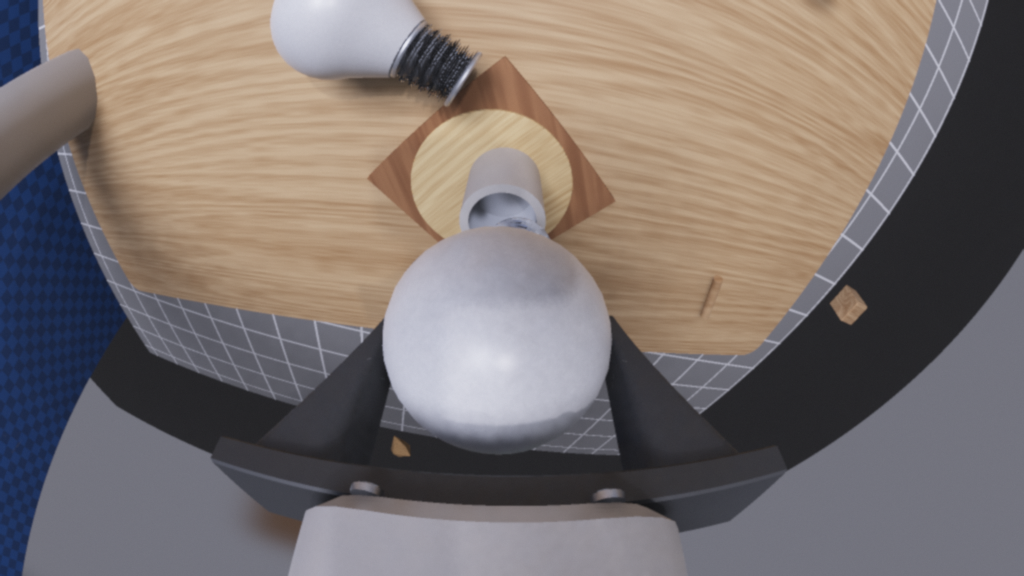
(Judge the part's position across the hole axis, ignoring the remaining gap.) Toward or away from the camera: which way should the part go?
Toward the camera
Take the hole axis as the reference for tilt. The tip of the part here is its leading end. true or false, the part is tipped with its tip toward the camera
false
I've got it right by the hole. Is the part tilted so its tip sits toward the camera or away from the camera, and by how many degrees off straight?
Tip away from the camera, 15°
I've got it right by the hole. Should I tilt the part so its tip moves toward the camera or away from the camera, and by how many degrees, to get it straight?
Tip toward the camera, 15°
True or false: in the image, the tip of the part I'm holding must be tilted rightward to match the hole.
False
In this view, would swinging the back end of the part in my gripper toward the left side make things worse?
Yes
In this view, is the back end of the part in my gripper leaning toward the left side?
Yes
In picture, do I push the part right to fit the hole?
No
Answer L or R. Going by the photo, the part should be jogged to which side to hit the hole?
L
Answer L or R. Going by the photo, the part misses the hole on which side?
R
